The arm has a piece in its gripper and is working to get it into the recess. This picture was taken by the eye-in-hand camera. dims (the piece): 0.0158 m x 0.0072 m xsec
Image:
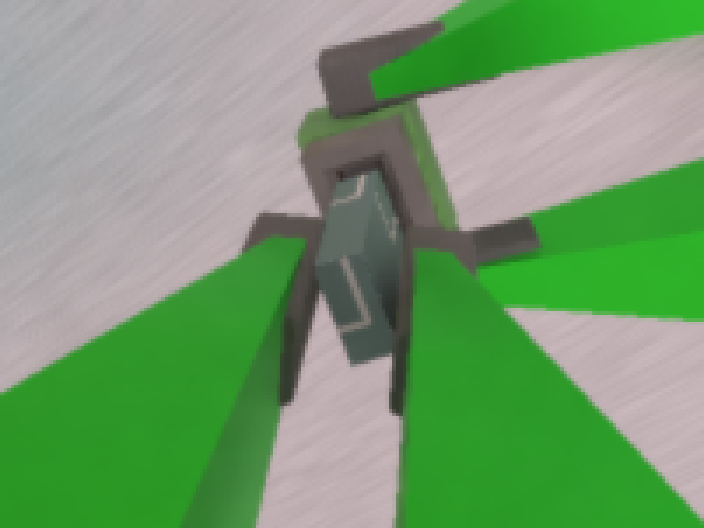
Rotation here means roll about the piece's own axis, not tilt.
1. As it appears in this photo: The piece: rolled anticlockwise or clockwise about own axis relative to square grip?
Anticlockwise
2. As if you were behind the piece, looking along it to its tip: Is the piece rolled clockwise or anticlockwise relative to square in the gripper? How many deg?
24° anticlockwise
